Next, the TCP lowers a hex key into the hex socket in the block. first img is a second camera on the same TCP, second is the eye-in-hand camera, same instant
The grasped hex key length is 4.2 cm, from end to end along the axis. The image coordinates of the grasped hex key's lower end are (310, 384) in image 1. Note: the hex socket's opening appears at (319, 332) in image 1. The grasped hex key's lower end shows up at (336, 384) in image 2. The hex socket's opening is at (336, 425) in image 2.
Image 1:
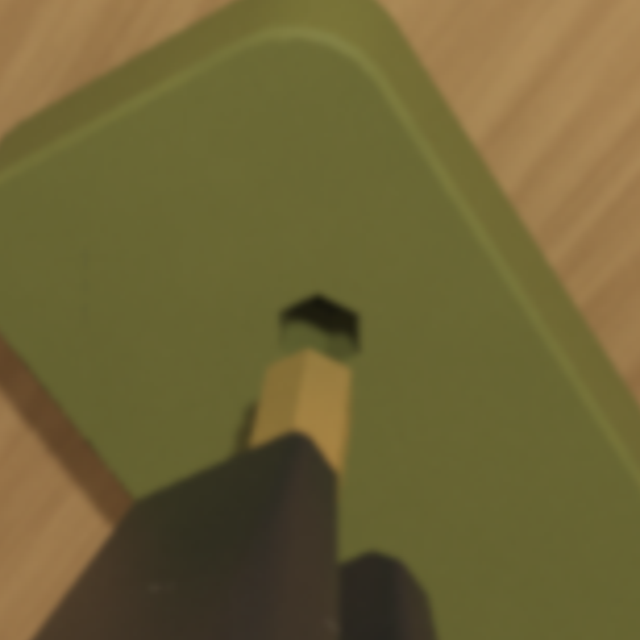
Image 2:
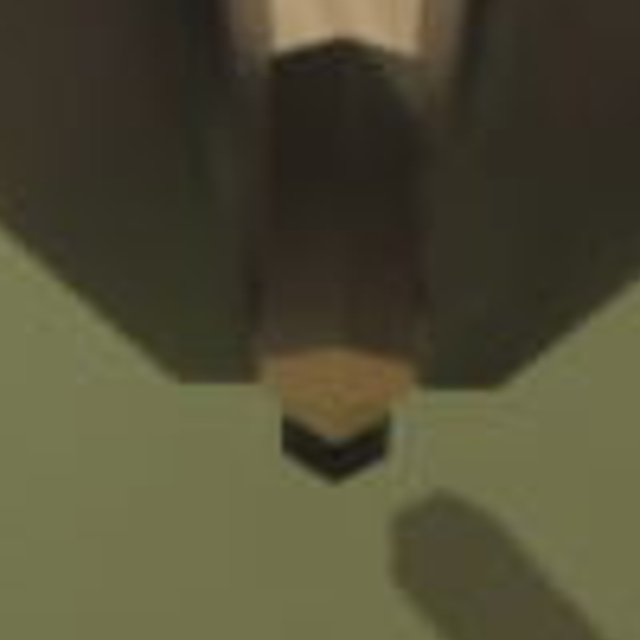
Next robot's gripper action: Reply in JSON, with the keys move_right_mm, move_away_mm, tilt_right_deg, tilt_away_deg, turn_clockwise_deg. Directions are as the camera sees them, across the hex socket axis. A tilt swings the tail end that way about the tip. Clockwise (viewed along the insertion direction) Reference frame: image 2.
{"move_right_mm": 0.0, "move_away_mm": -0.1, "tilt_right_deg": 0, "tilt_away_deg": 0, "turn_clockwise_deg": 0}
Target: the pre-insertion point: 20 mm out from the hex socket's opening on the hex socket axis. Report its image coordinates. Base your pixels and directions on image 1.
(297, 451)
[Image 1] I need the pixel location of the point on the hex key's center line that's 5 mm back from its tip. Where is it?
(305, 414)
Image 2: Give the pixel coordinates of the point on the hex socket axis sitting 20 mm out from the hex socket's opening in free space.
(337, 334)
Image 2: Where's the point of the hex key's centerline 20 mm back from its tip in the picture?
(339, 278)
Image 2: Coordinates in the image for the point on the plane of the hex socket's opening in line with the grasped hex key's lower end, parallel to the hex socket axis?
(336, 424)
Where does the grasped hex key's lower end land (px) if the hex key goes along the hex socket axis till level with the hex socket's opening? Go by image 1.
(320, 331)
